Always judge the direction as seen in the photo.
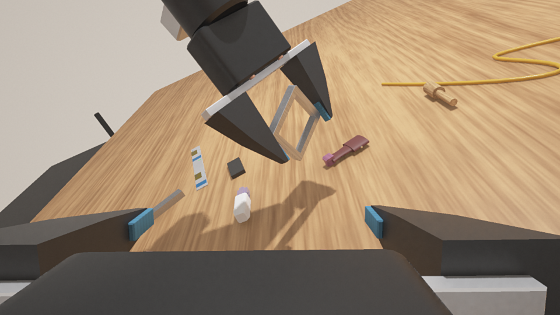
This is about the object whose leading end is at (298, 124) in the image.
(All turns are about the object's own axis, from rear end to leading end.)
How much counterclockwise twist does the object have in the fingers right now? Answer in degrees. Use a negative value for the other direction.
30
